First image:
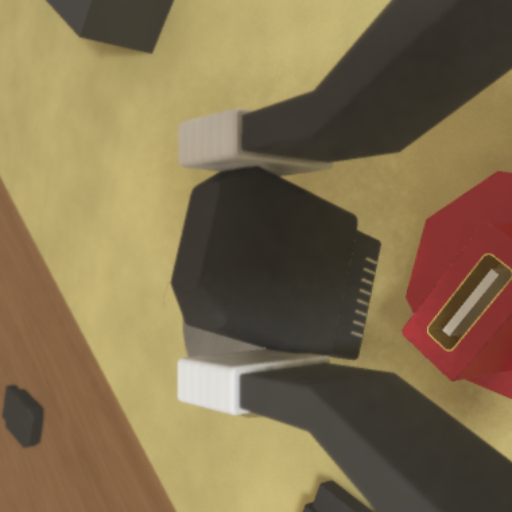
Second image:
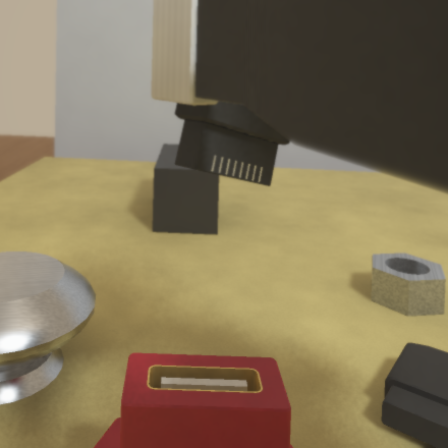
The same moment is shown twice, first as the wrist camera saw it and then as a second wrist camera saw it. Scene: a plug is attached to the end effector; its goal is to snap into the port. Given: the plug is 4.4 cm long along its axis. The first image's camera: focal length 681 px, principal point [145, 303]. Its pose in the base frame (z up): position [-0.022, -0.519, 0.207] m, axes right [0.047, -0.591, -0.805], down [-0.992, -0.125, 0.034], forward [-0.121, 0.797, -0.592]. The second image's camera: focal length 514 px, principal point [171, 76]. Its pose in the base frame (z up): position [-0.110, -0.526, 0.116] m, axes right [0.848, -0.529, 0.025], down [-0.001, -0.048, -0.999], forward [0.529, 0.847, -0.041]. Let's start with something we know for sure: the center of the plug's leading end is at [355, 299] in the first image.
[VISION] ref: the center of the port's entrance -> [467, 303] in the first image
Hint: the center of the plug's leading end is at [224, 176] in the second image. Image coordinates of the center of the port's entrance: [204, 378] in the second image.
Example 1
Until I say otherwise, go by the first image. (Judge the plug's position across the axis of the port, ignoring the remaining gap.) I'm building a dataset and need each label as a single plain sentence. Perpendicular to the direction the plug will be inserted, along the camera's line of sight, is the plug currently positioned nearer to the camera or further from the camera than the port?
It is positioned nearer to the camera.
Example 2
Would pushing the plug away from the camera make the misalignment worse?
No
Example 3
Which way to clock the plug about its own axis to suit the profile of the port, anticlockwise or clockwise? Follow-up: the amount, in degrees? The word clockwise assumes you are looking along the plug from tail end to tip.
37 deg clockwise
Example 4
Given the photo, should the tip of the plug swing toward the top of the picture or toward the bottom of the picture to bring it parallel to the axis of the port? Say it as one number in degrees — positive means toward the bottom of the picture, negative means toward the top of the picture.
-16
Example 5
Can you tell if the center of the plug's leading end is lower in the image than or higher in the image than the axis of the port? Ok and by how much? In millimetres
2 mm higher
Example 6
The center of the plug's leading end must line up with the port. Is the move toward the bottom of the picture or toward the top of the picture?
Down
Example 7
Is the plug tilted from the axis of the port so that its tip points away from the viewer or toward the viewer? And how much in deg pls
1 deg toward
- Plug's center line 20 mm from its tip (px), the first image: [289, 273]
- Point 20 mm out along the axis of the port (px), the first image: [423, 306]
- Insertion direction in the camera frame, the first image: [0.81, -0.03, 0.59]
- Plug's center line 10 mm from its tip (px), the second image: [232, 134]
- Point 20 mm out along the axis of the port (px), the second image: [206, 295]
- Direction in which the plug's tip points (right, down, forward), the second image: [-0.22, 0.96, -0.16]
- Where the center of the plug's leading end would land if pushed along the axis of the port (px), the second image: [218, 379]
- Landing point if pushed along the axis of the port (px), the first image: [476, 293]
